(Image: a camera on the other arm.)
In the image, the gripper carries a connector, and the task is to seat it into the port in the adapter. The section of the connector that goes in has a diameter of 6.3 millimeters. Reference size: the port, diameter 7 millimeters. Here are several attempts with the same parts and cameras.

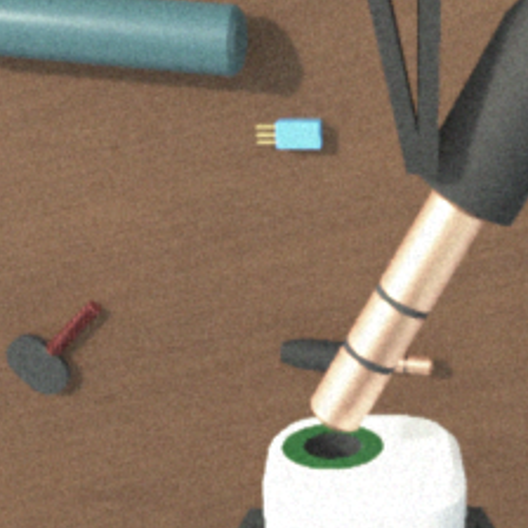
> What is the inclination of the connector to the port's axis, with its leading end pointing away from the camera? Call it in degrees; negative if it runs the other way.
4

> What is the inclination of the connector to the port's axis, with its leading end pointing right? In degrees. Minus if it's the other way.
-29

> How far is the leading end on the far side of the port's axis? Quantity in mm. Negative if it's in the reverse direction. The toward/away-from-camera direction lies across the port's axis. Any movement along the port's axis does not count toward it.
-2.2

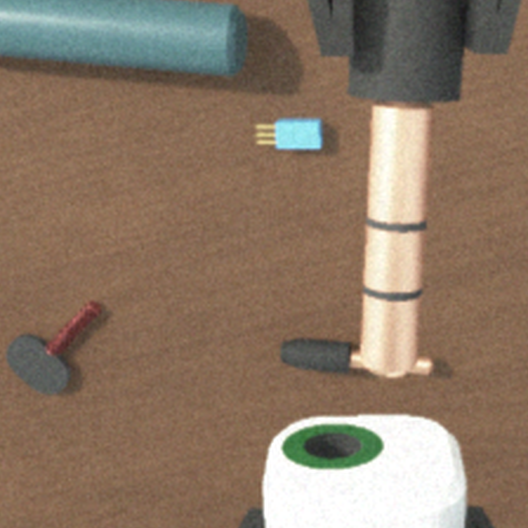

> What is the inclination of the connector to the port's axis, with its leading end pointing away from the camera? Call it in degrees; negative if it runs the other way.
-2

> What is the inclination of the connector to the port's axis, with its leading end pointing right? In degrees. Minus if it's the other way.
-3

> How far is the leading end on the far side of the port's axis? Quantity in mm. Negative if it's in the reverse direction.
-2.4

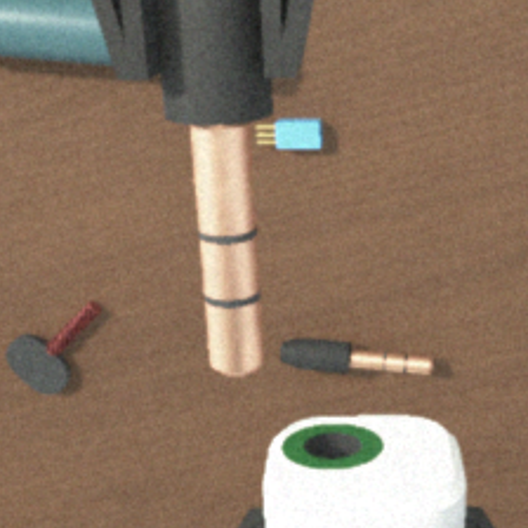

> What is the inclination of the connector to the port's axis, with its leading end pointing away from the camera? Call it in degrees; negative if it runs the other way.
3

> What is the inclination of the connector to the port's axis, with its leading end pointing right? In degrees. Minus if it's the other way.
0

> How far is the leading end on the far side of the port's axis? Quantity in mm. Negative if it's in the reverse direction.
4.2

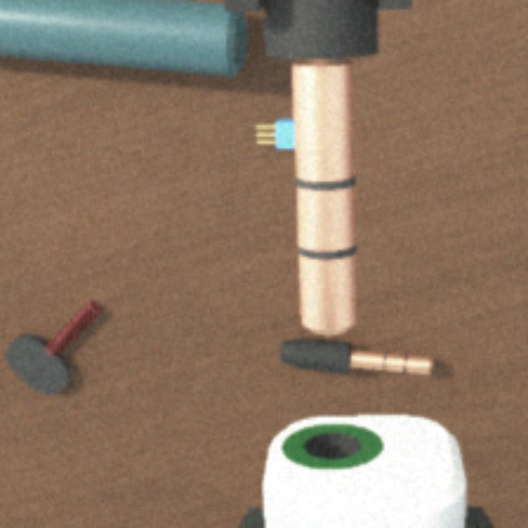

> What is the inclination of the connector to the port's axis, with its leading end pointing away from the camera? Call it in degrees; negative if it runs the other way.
0

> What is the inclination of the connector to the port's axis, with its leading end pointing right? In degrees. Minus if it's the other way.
0

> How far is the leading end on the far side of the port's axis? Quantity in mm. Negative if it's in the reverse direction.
0.0

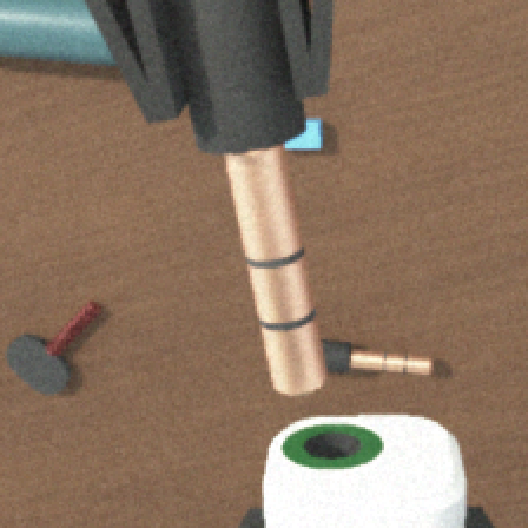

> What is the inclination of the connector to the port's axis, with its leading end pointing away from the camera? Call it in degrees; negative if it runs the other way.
6

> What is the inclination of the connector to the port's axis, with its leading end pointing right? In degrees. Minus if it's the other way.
8

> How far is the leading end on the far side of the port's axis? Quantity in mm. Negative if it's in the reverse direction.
0.6

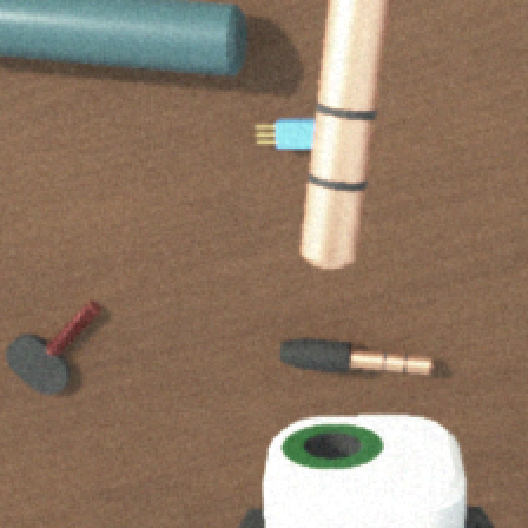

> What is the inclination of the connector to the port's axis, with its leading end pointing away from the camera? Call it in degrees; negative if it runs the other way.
1

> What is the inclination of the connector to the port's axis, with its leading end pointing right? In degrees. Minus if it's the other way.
-8

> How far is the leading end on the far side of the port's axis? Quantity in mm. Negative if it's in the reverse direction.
1.5

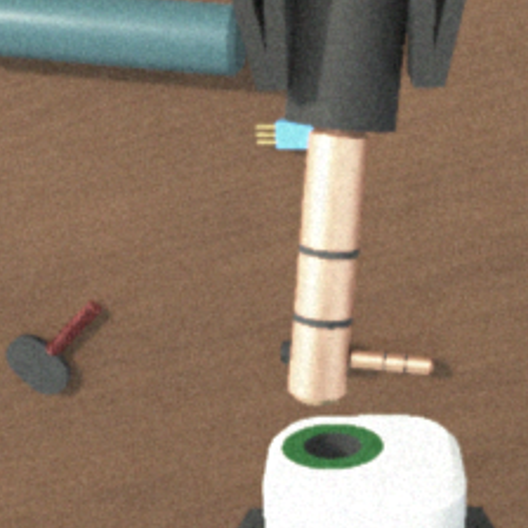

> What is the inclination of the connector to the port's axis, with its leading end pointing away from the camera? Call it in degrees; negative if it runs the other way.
-4

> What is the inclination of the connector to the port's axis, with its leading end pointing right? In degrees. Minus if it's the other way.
-6

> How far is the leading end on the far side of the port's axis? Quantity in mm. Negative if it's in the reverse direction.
-4.2

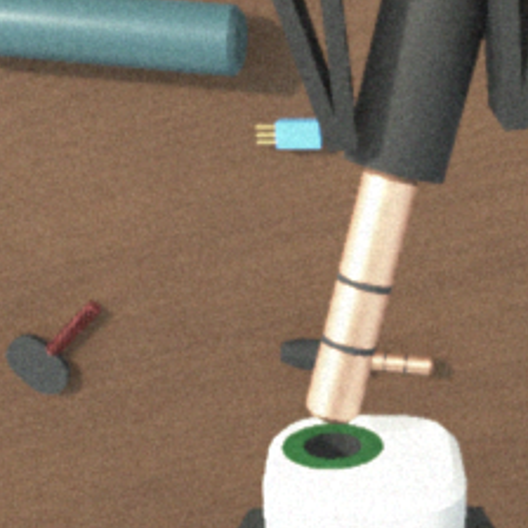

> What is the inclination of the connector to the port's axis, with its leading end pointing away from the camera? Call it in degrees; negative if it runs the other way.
-5

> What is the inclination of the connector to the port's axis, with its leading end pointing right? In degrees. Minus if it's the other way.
-15

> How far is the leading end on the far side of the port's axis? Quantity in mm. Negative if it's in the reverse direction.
1.3
